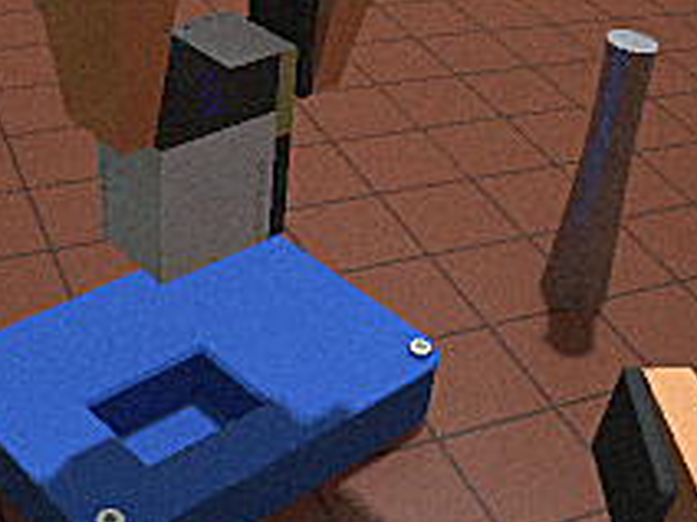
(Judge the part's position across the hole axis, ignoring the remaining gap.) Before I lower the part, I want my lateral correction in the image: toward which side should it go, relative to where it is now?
The left.
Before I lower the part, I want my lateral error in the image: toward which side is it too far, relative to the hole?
The right.
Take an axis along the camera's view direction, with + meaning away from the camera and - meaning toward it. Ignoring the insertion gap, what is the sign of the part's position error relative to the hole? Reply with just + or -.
-
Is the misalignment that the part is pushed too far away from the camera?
No
